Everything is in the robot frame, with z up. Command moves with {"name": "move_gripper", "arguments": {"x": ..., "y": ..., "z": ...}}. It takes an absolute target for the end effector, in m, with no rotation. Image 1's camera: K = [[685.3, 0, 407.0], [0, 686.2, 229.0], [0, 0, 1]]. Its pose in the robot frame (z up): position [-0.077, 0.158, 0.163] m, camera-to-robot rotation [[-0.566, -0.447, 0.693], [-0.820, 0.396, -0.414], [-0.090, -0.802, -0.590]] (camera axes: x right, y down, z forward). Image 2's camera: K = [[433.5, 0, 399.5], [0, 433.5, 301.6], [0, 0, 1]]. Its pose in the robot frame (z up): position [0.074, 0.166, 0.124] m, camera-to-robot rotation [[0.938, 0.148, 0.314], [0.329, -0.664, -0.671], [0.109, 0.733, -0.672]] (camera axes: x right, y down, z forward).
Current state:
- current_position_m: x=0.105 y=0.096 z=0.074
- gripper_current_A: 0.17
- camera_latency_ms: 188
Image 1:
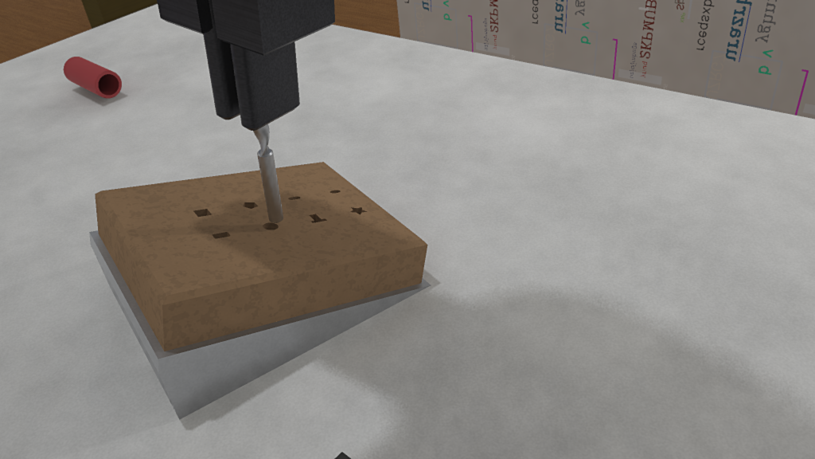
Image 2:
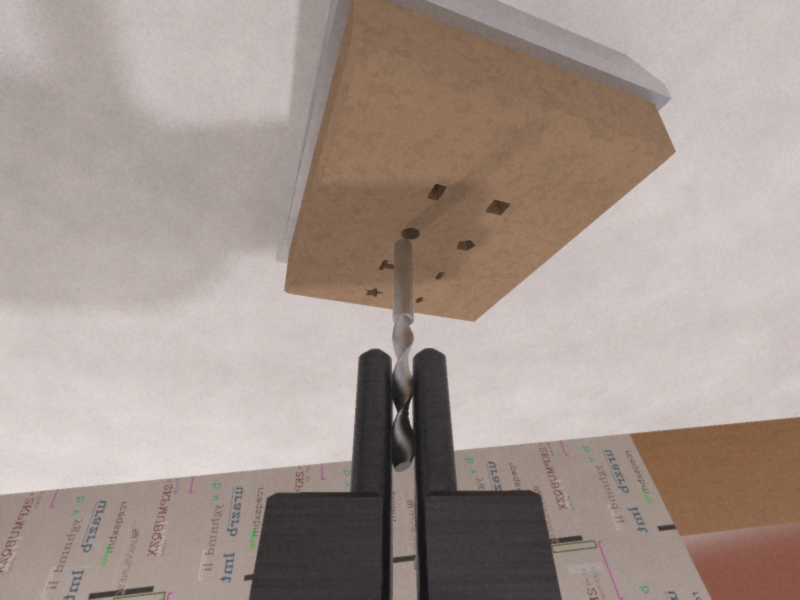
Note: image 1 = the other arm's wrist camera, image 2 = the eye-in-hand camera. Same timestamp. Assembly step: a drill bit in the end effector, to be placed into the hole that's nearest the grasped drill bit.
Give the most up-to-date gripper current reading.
0.17 A

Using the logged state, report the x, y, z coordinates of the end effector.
x=0.105 y=0.096 z=0.074

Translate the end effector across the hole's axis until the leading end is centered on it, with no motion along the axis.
{"name": "move_gripper", "arguments": {"x": 0.107, "y": 0.097, "z": 0.074}}
